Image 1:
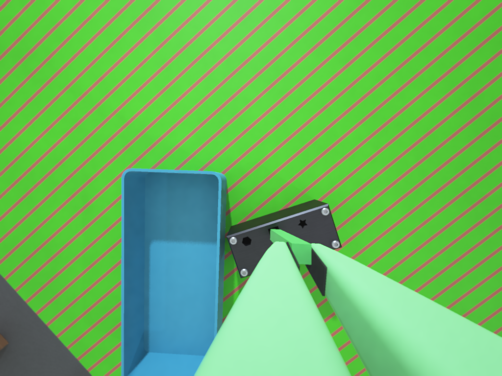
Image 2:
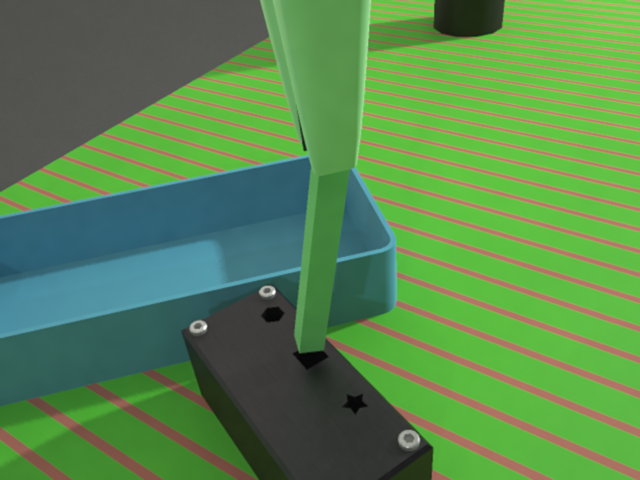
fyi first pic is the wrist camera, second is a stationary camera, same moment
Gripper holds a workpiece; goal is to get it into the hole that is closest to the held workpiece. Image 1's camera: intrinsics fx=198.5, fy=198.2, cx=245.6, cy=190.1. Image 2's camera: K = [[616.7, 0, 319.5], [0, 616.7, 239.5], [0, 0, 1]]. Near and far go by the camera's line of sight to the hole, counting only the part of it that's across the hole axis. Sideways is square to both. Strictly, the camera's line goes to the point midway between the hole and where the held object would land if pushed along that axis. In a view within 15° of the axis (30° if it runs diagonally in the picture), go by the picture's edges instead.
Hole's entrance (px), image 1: (274, 232)
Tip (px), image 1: (275, 234)
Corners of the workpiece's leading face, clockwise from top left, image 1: (270, 229), (280, 229), (280, 240), (270, 239)
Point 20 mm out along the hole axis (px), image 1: (277, 239)
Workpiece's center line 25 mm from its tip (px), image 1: (279, 237)
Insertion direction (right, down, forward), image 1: [0.03, -0.06, 1.00]
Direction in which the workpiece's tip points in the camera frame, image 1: [0.01, 0.12, 0.99]
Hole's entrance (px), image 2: (310, 355)
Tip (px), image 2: (308, 342)
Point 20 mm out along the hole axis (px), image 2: (305, 316)
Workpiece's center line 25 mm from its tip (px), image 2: (315, 290)
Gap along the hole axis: 6.9 mm
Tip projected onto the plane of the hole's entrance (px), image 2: (310, 355)
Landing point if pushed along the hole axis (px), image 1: (274, 232)
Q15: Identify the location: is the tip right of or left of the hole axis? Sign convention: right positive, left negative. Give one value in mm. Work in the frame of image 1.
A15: 0.0
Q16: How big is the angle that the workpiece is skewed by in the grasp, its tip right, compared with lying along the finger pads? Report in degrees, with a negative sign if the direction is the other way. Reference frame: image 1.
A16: -1.0
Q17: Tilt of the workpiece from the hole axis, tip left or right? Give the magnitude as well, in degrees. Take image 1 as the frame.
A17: 5.0 degrees left
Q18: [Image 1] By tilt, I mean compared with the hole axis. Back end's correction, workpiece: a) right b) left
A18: b
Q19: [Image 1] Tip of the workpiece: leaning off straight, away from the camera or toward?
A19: Away
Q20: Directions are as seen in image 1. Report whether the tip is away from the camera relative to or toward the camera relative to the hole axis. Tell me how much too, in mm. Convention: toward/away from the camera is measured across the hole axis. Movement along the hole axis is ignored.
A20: 0.0 mm
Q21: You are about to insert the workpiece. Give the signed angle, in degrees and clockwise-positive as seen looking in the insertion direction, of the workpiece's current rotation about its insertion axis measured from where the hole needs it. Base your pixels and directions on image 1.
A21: +20.9°
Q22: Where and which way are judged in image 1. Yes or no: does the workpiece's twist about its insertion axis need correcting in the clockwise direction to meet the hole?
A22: No
